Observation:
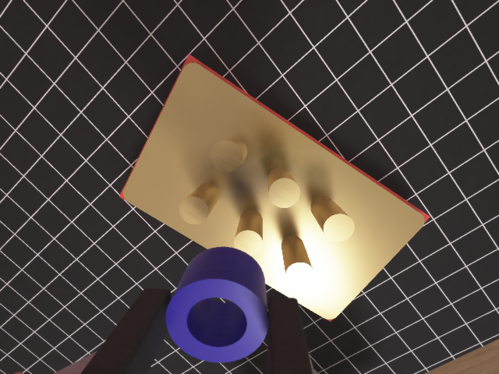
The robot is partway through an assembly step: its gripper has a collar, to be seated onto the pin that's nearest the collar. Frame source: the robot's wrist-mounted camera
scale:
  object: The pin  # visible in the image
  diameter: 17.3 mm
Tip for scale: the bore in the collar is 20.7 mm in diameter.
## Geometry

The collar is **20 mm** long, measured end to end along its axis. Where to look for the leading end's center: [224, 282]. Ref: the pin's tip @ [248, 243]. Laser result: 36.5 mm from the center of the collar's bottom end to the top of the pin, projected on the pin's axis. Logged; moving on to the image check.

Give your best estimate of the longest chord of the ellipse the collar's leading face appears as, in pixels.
81 px

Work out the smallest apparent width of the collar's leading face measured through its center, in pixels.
69 px

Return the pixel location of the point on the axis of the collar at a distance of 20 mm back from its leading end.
[217, 321]

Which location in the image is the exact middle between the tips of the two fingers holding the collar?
[219, 309]

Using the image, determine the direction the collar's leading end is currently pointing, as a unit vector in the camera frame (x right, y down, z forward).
[0.02, -0.25, 0.97]

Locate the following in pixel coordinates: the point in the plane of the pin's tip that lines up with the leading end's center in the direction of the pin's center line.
[235, 241]
